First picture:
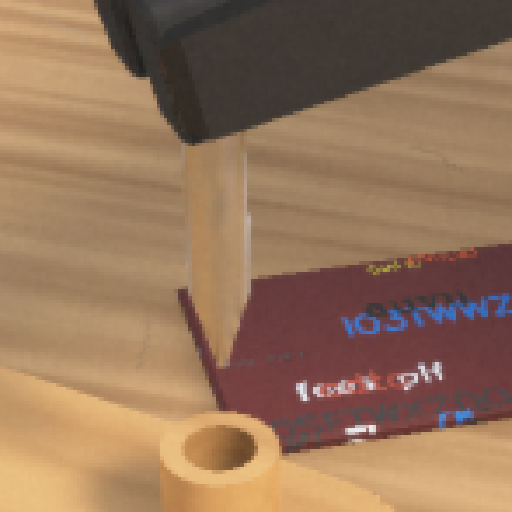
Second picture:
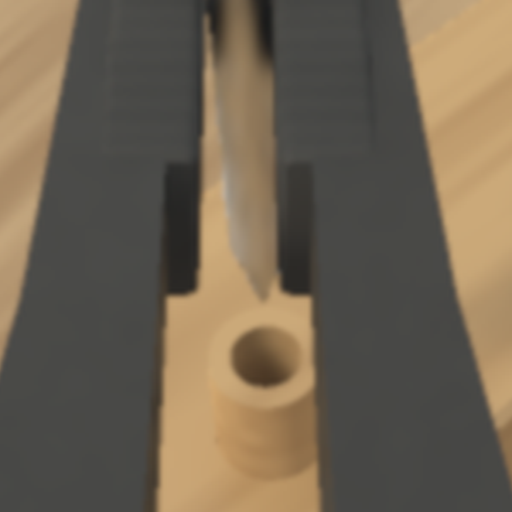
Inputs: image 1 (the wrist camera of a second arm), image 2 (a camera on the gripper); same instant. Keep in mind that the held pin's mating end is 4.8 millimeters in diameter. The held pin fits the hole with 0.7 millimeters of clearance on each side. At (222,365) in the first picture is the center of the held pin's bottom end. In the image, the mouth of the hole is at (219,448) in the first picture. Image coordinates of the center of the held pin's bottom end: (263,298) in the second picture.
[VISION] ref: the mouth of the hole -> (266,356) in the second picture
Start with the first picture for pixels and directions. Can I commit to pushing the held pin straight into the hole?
Yes. It's lined up and straight, so slide it straight in.
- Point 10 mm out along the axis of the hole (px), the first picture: (215,347)
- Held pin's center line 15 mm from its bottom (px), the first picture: (215,202)
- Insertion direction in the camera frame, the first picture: [-0.04, 0.76, 0.65]
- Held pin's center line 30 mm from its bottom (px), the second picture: (241,30)
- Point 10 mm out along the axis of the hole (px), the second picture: (259,276)
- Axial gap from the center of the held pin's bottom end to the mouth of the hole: 8 mm
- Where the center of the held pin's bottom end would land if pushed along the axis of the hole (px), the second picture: (268,362)
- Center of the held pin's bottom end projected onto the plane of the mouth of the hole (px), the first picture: (225,445)
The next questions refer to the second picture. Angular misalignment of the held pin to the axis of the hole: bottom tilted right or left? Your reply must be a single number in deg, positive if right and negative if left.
0
